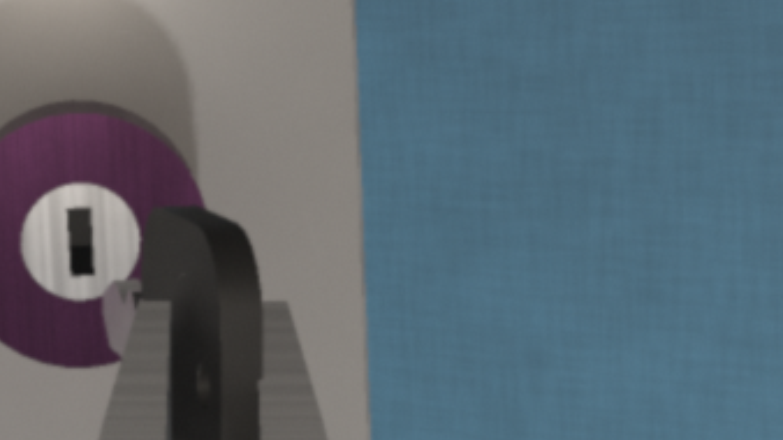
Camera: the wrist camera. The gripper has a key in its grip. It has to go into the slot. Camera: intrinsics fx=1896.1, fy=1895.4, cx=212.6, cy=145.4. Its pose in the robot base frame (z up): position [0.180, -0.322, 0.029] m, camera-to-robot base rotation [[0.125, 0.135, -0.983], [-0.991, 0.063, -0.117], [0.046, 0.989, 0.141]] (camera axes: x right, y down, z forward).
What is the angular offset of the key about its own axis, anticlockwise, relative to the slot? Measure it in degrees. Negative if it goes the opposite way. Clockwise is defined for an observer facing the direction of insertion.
-3
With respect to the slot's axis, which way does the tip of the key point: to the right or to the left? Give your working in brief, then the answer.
Tip at [115, 303]
30 mm back along its center line: [191, 360]
If it were straight, that would be at [126, 378]
The difference has a component of 65.3 px to the right
At about 11.34 px/mm, that's 65.3 / 11.34 = 5.8 mm
Its back end leans asin(5.8 / 30) = 11° that way, so its tip points to the left
=> left
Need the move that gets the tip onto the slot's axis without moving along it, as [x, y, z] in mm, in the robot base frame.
[-0.1, 3.1, -1.5]
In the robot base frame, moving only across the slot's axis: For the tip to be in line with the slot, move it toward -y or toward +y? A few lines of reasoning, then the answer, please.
Move to the right ≈ -3.2 mm, along [0.04, -1.00, 0.05]
Move toward the bottom of the picture ≈ -1.3 mm, along [0.00, 0.05, 1.00]
y: -3.2 × -1.0 + -1.3 × 0.05 = 3.1 mm
=> +y
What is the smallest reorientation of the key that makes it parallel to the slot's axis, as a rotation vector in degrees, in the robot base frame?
[0, -2, 11]
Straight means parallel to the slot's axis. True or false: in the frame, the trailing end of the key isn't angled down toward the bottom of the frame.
True
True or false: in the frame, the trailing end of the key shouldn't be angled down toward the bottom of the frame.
False
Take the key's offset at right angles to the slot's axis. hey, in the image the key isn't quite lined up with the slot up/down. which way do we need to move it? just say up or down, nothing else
up
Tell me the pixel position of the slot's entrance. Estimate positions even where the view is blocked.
[80, 241]
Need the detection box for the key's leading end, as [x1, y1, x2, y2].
[103, 291, 127, 315]
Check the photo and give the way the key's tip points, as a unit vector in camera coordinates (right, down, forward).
[-0.27, -0.09, 0.96]
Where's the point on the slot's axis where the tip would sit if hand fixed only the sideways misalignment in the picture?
[84, 291]
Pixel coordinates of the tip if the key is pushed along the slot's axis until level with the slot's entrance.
[107, 252]
